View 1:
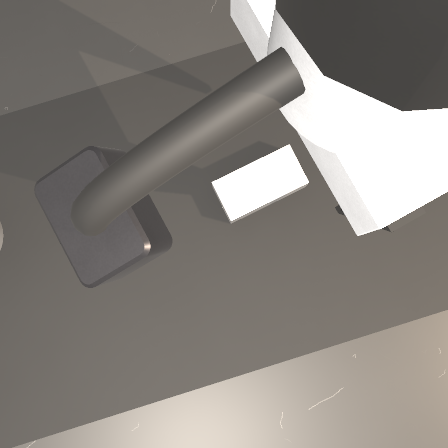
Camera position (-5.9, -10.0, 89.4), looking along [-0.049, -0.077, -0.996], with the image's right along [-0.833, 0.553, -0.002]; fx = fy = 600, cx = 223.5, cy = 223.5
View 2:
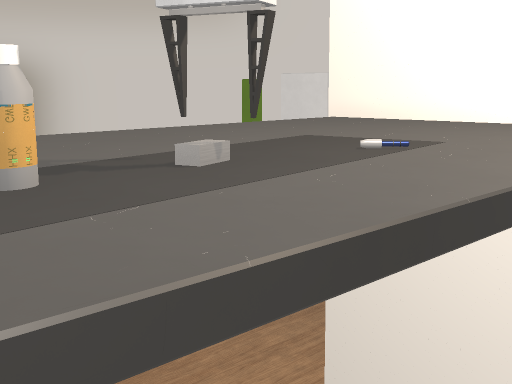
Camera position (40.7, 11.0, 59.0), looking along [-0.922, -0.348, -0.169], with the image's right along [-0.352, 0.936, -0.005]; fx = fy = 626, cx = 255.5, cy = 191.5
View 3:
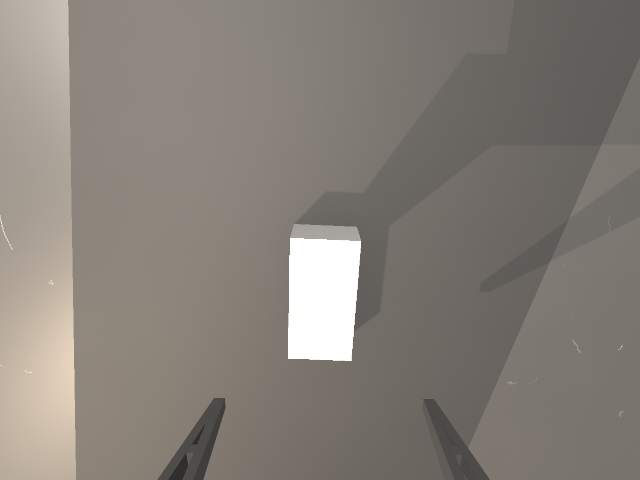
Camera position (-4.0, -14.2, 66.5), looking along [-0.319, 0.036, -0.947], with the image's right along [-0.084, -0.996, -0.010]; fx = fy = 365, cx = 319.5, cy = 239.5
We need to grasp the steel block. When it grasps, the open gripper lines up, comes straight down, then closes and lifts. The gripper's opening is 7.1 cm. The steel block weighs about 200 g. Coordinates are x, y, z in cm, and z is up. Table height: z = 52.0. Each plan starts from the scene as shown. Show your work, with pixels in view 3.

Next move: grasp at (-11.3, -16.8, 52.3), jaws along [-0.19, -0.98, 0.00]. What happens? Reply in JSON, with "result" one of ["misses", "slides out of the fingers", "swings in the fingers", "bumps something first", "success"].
Open fingertips: (316, 281) and (479, 298)
Their height above the table: 0.3 cm
Way in: a finger hits the steel block at (306, 292).
Answer: {"result": "bumps something first"}

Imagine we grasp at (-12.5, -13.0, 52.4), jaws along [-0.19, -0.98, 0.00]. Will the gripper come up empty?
Open fingertips: (230, 314) and (390, 330)
Their height above the table: 0.4 cm
Way in: clear.
The fingers overlap it by 1.4 cm from their tips.
Width at the pads: 2.5 cm
Once gripped, the pads press on it head-on.
Weight: about 200 g
Center of mass: (322, 292), 1.8 cm horizontally from the middle of where it's gripped
The pads can hold that.
Answer: No.

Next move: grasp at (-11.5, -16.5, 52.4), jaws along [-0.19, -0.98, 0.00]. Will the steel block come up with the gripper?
Open fingertips: (308, 286) and (472, 303)
Their height above the table: 0.4 cm
Way in: a finger hits the steel block at (298, 296).
Answer: No

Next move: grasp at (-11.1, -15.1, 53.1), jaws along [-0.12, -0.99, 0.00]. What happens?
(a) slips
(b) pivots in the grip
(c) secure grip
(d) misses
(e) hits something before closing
Open fingertips: (273, 293) and (447, 299)
Their height above the table: 1.1 cm
Way in: clear.
The fingers overlap it by 0.8 cm from their tips.
Width at the pads: 2.5 cm
Once gripped, the pads press on it head-on.
Weight: about 200 g
Center of mass: (322, 292), 0.1 cm horizontally from the middle of where it's gripped
The pads can hold that.
Answer: c

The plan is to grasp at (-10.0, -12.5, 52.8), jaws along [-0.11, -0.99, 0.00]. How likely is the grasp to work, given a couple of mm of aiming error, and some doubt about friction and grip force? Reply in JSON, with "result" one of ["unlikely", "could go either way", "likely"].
Open fingertips: (206, 271) and (379, 275)
Their height above the table: 0.8 cm
Way in: clear.
The fingers overlap it by 1.1 cm from their tips.
Width at the pads: 2.6 cm
Once gripped, the pads press on it about 10° from head-on.
Weight: about 200 g
Center of mass: (322, 292), 0.8 cm horizontally from the middle of where it's gripped
The pads can hold that.
Answer: {"result": "likely"}
